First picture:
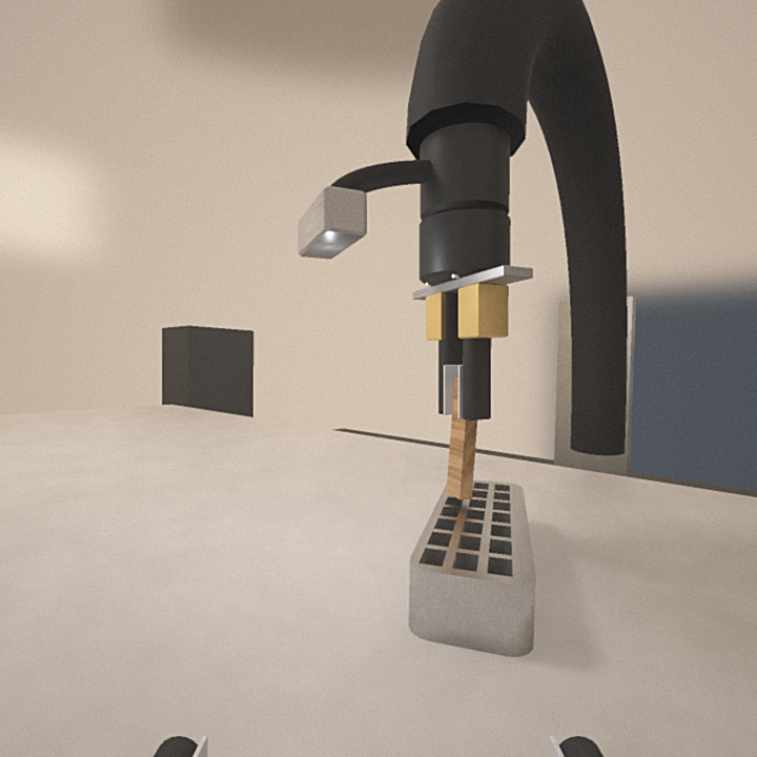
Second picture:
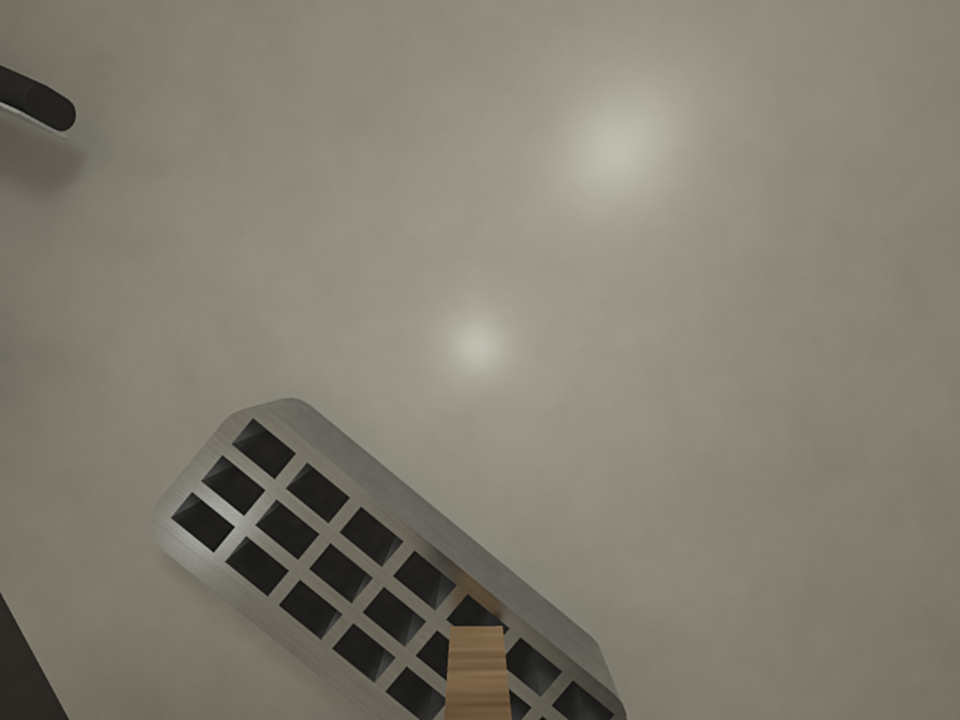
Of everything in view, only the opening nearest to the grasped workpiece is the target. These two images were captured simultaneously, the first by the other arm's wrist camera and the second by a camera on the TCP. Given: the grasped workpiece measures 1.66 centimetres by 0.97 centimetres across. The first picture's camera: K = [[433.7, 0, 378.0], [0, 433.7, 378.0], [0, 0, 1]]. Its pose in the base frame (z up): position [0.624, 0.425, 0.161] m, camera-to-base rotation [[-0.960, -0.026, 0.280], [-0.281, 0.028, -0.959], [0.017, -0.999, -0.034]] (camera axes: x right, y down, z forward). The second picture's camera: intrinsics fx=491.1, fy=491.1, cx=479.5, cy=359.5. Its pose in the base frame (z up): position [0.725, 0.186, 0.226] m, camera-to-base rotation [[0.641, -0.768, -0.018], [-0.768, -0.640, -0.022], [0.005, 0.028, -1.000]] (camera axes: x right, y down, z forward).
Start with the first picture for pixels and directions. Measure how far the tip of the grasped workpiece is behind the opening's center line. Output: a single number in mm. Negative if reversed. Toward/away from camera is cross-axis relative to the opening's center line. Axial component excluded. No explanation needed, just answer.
1

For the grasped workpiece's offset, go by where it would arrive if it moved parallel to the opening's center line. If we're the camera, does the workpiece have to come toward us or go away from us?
toward us

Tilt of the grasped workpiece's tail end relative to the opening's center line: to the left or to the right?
Right

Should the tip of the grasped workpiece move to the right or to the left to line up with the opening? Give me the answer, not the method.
Left

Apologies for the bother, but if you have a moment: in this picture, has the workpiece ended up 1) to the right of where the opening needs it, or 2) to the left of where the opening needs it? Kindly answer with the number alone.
1

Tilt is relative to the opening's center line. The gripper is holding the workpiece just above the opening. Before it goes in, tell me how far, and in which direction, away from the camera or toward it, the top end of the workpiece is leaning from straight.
2.8 degrees, away from the camera

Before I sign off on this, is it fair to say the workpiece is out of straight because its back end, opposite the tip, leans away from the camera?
Yes

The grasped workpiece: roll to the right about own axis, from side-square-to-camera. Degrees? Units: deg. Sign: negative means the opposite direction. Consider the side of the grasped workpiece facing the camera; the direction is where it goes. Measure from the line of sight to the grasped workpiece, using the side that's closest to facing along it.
35.2

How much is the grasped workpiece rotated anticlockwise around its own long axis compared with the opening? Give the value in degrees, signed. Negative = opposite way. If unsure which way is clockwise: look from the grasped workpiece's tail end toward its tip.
39.8

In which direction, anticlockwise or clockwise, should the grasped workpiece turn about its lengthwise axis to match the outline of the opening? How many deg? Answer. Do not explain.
39.8° clockwise
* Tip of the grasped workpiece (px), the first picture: x=458, y=496
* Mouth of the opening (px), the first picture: x=454, y=501
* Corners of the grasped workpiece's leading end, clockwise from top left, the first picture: x=447, y=493, x=457, y=493, x=470, y=499, x=460, y=499
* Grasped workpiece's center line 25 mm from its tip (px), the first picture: x=461, y=460
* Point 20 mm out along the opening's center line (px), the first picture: x=454, y=472
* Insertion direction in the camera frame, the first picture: [-0.02, 1.00, 0.03]
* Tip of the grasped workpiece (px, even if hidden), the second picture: x=476, y=639
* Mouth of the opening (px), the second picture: x=477, y=624
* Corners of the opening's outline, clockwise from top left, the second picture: x=467, y=593, x=509, y=628, x=488, y=654, x=445, y=619
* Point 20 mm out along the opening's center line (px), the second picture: x=477, y=663
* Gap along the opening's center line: 3 mm
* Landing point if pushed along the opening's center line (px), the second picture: x=476, y=633
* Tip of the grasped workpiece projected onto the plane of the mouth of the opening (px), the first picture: x=458, y=500
